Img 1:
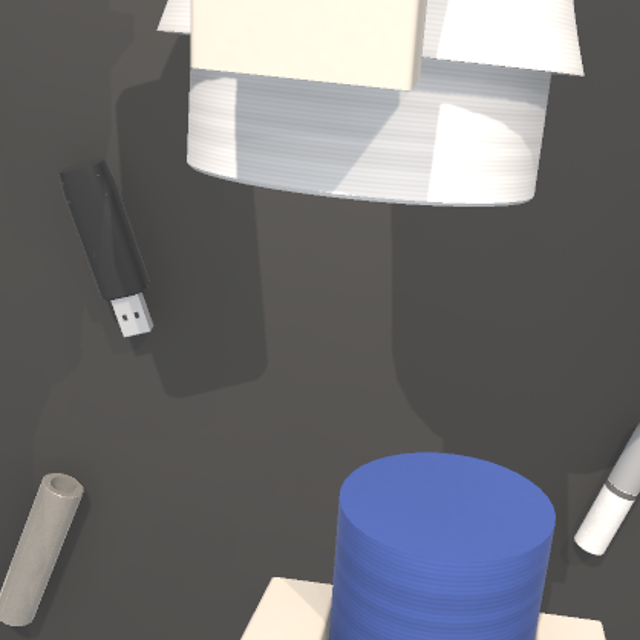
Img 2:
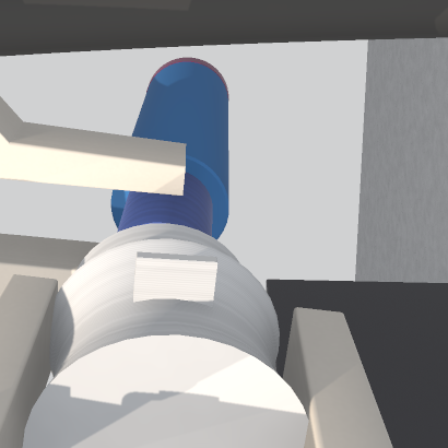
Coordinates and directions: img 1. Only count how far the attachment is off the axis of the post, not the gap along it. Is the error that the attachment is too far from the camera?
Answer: Yes
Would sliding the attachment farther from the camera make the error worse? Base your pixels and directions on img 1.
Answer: Yes
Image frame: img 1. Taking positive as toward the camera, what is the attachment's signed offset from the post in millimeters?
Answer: -2.3 mm
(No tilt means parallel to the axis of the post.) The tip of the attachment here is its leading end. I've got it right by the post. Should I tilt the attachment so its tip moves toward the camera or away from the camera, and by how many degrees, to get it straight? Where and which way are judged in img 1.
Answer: Tip away from the camera, 6.4°
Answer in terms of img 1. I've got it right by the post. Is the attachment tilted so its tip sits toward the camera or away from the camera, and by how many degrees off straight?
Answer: Tip toward the camera, 6.4°
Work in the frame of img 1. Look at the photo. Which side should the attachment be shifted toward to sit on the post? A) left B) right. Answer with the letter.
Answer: B
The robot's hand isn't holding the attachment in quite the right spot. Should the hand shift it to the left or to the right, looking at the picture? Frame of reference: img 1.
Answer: It should shift it to the right.
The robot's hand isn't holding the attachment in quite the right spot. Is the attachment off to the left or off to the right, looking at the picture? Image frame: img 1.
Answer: It's off to the left.
